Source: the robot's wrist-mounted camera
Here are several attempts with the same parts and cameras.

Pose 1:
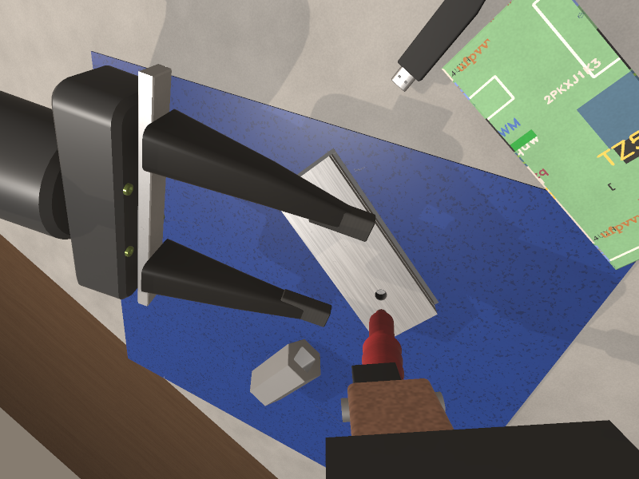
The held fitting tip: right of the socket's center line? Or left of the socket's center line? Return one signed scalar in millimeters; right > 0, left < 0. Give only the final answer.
0.0
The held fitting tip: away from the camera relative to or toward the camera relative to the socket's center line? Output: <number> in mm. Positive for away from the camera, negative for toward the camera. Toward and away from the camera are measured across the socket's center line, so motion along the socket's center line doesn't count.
0.0
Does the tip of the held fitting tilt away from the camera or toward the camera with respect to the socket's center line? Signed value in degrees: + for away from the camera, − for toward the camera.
0
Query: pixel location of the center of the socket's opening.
[380, 295]
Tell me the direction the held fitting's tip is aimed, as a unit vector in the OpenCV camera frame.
[0.16, -0.29, 0.95]
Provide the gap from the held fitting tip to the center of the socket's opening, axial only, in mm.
20.3 mm

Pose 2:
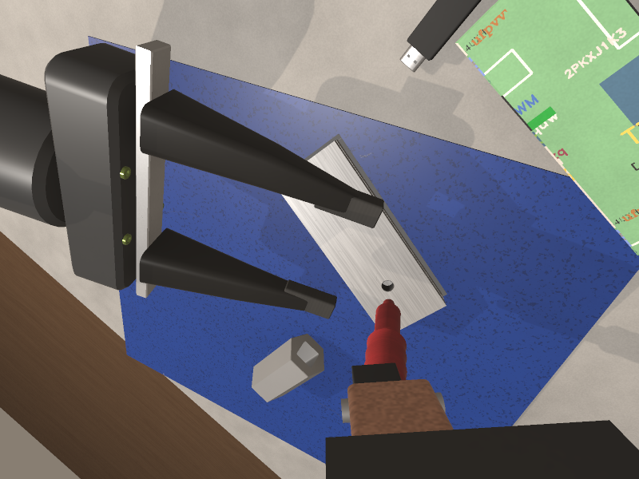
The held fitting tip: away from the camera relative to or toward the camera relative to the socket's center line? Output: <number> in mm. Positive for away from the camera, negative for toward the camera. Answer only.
1.4
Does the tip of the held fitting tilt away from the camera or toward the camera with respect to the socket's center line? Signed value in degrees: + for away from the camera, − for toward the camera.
-5
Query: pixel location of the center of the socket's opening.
[387, 285]
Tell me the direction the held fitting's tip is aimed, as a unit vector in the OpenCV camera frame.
[0.21, -0.38, 0.90]
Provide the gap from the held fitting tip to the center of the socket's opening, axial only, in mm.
16.5 mm

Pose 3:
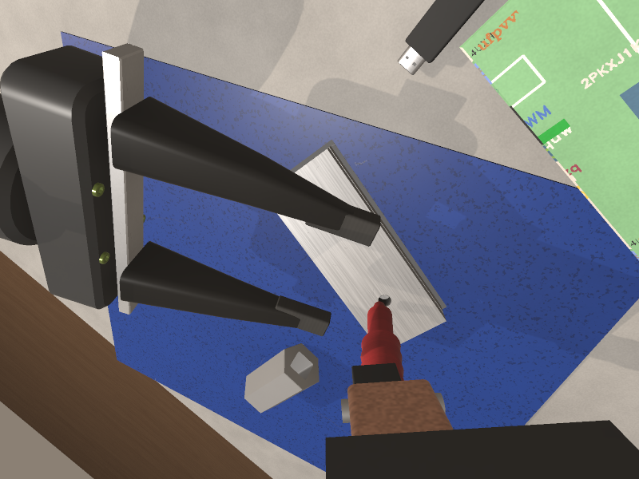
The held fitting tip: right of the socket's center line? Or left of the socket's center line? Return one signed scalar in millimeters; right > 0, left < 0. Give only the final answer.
-2.5
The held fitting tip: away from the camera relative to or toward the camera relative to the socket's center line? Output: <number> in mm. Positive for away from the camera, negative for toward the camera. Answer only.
0.1
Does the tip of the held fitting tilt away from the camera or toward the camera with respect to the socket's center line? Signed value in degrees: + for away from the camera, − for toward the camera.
-2
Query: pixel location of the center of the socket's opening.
[384, 300]
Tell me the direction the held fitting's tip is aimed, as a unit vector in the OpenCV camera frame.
[0.14, -0.35, 0.92]
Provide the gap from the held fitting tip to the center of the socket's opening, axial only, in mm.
4.8 mm

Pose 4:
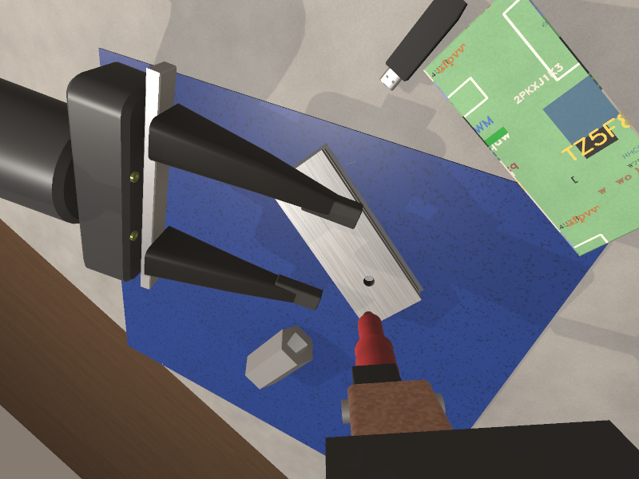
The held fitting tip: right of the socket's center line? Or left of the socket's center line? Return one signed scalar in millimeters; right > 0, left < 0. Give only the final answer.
0.6
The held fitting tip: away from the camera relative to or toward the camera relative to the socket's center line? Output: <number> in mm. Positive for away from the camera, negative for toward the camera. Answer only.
3.2
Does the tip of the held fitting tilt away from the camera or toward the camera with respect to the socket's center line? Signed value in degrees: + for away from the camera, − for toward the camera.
2
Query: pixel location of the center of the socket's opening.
[368, 281]
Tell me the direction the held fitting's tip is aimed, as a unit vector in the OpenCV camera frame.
[0.06, -0.26, 0.96]
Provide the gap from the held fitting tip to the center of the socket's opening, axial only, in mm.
33.5 mm

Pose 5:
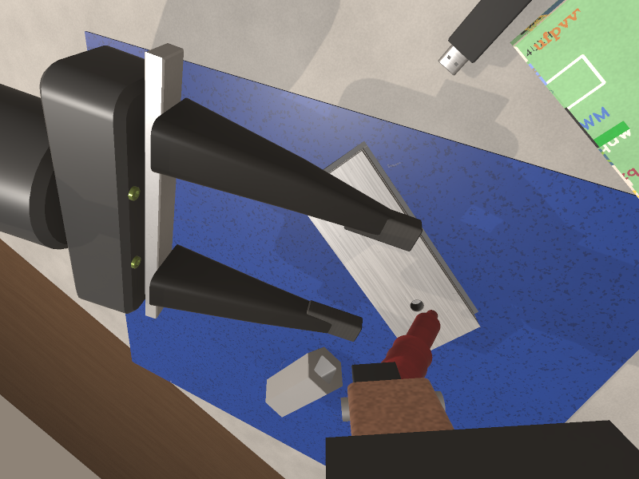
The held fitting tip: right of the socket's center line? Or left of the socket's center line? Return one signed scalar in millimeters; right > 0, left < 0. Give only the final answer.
5.5
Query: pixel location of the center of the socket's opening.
[417, 305]
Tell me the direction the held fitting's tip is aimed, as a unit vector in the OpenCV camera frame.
[0.51, -0.31, 0.80]
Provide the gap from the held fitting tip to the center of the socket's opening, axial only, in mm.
8.1 mm

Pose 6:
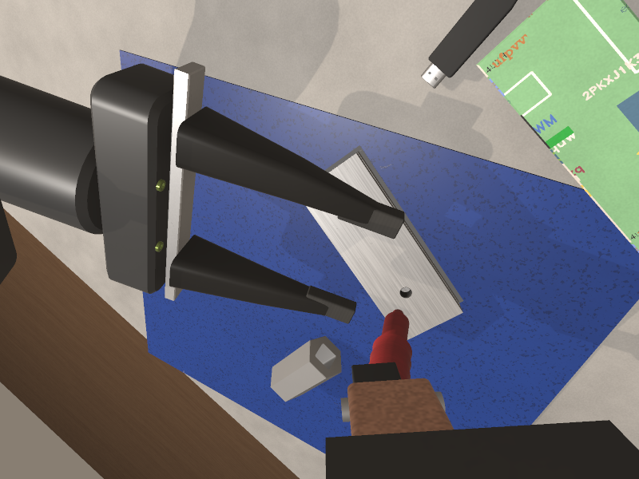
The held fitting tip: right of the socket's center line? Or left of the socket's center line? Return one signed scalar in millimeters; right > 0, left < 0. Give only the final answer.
-4.3
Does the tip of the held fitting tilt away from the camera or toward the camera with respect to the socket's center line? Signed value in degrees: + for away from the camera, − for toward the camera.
0
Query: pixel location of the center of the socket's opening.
[405, 292]
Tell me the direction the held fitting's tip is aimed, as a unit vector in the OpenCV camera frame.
[0.28, -0.29, 0.91]
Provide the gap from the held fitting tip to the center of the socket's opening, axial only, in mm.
23.3 mm

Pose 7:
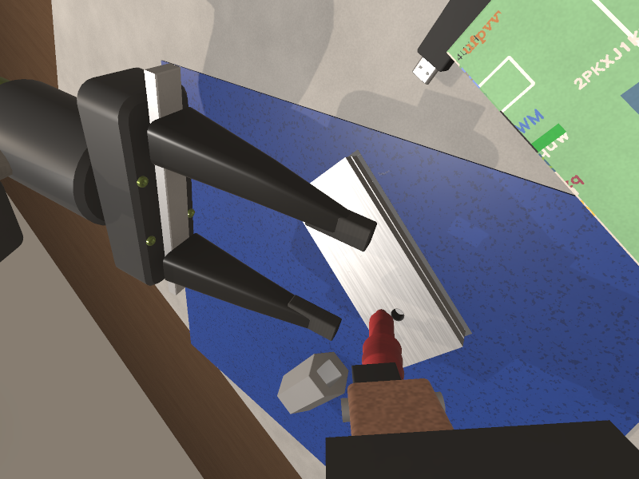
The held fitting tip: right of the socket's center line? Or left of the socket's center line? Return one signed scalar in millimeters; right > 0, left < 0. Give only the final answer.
-7.4
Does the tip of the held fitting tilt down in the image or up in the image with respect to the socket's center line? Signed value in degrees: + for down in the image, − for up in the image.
-2
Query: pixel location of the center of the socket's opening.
[397, 314]
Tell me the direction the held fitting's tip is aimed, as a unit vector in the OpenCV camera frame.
[0.16, -0.29, 0.95]
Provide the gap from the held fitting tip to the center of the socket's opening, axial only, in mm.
0.8 mm
